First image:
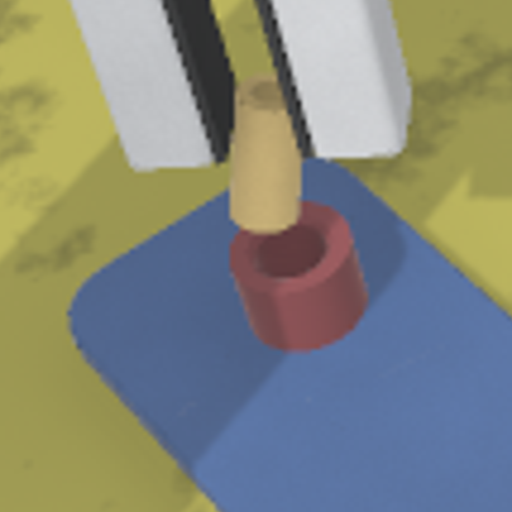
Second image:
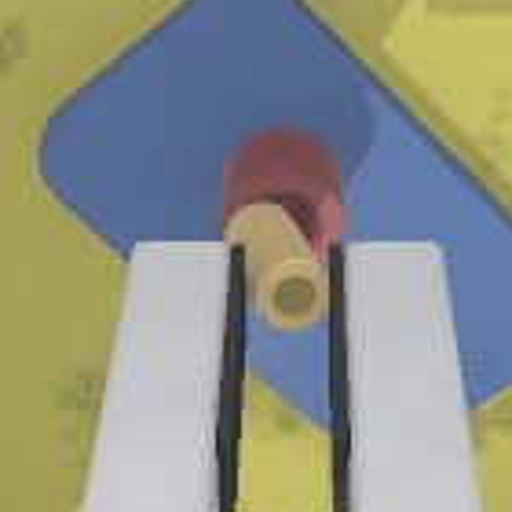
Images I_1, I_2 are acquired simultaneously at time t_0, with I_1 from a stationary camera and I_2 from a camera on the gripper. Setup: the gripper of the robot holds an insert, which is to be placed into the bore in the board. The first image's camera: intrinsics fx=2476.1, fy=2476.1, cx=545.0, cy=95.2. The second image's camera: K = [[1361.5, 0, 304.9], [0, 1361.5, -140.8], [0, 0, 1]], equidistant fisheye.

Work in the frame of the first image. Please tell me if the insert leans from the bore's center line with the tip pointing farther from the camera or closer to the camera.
Closer
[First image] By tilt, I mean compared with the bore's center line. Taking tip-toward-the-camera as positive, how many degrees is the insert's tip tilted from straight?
6 degrees
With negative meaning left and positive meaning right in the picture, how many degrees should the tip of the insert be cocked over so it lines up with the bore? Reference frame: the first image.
17°
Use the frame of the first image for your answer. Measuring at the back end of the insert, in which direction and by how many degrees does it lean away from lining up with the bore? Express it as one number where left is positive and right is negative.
-17°
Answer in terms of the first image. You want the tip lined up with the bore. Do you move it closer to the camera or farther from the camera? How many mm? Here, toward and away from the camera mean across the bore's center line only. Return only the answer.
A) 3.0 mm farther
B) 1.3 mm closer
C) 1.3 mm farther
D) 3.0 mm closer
D
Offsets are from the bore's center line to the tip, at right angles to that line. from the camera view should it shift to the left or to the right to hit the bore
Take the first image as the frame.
to the right
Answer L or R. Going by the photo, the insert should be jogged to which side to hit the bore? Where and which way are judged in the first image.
R
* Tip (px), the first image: (264, 211)
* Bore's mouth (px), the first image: (289, 246)
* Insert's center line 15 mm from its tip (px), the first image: (269, 131)
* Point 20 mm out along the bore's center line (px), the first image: (261, 156)
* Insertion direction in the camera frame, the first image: [0.14, 0.72, 0.68]
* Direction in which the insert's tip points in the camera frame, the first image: [-0.11, 0.83, 0.55]
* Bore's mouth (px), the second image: (281, 226)
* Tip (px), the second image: (260, 235)
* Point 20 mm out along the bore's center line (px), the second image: (279, 302)
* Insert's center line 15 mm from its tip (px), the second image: (282, 275)
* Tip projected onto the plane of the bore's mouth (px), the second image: (261, 214)
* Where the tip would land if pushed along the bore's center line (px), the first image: (272, 237)
